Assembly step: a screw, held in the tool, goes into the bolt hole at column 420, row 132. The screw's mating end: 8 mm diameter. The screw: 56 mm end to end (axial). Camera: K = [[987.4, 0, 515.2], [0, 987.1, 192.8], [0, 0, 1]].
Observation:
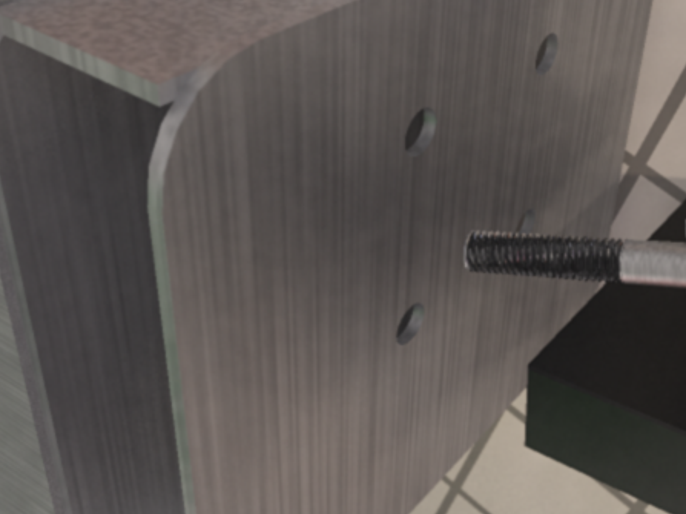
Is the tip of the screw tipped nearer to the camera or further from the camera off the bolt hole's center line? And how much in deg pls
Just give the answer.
0°
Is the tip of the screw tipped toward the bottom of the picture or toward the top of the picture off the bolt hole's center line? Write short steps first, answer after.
Tip at (471, 250)
30 mm back along its center line: (629, 261)
If it were straight, that would be at (615, 317)
The difference has a component of 56.2 px toward the top of the picture
At about 5.79 px/mm, that's 56.2 / 5.79 = 9.7 mm
Its back end leans asin(9.7 / 30) = 19° that way, so its tip points toward the bottom of the picture
=> Down
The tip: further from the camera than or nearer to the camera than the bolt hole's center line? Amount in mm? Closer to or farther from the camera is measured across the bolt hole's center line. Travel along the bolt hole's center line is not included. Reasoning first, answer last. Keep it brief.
Tip at (471, 250), bolt hole at (420, 132)
Gap along the axis ≈ 10.3 mm
Pushed straight in, it lands at (426, 230)
Its miss has a component of 44.6 px further from the camera
Scale that way ≈ 2.66 px/mm
Offset = 44.6 / 2.66 = 16.8 mm
=> 16.8 mm further
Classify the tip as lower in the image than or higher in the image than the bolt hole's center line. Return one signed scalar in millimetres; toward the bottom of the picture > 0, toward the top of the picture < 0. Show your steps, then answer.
Tip at (471, 250), bolt hole at (420, 132)
Gap along the axis ≈ 10.3 mm
Pushed straight in, it lands at (426, 230)
Its miss has a component of 87.5 px toward the bottom of the picture
Scale that way ≈ 5.52 px/mm
Offset = 87.5 / 5.52 = 15.9 mm
=> 15.9
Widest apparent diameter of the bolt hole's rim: 52 px
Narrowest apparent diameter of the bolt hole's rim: 26 px
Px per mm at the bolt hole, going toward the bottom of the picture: 5.8
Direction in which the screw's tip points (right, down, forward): [-0.93, -0.04, 0.36]
